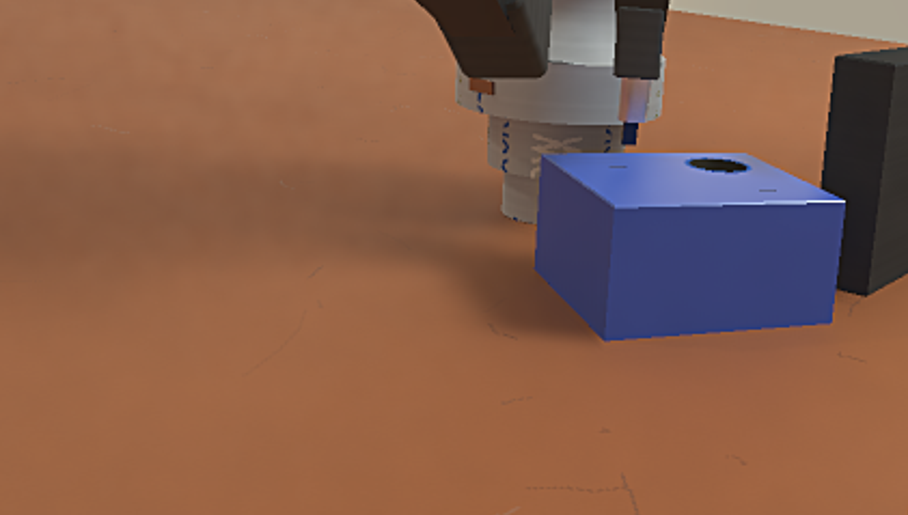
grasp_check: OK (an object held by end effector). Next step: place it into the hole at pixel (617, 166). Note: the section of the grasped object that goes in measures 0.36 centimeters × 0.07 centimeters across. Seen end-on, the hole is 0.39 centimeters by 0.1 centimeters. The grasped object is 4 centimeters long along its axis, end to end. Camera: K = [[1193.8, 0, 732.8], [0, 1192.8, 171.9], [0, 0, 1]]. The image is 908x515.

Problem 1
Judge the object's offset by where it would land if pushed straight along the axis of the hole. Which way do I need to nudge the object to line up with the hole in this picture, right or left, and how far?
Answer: Left, 2 mm
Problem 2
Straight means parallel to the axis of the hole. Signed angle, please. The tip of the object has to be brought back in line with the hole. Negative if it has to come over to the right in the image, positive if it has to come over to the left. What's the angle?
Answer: -3°
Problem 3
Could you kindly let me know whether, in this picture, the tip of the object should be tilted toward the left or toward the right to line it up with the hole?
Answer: The tip should be tilted toward the right.
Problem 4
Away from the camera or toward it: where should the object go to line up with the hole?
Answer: Toward it
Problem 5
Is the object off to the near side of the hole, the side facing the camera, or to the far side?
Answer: far
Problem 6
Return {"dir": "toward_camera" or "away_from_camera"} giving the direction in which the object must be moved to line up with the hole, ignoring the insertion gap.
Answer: {"dir": "toward_camera"}
